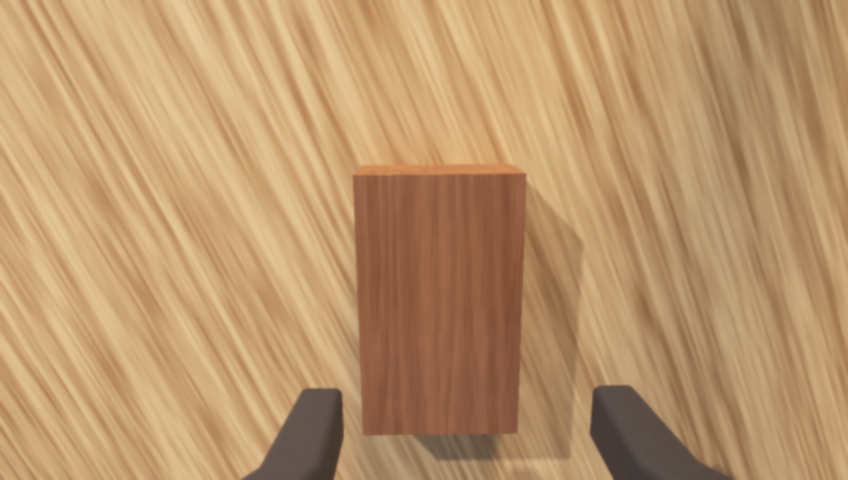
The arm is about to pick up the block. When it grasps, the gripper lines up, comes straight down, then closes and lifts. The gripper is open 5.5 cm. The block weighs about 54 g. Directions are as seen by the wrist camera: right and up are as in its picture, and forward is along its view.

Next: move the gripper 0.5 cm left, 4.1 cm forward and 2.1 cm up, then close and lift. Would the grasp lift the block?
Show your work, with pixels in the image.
Open fingertips: (347, 300) and (533, 298)
Their height above the table: 1.6 cm
Way in: clear.
The fingers overlap it by 0.9 cm from their tips.
Width at the pads: 4.5 cm
Once gripped, the pads press on it head-on.
Weight: about 54 g
Center of mass: (438, 297), 0.1 cm horizontally from the middle of where it's gripped
The pads can hold that.
Answer: Yes

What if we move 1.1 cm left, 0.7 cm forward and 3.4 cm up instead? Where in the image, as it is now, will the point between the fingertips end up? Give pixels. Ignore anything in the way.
(417, 258)

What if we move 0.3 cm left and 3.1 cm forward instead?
(447, 379)

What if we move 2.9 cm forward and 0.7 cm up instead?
(459, 356)

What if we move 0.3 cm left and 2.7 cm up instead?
(451, 291)

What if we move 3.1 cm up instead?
(465, 272)

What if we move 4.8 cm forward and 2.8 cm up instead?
(455, 275)

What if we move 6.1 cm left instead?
(191, 414)
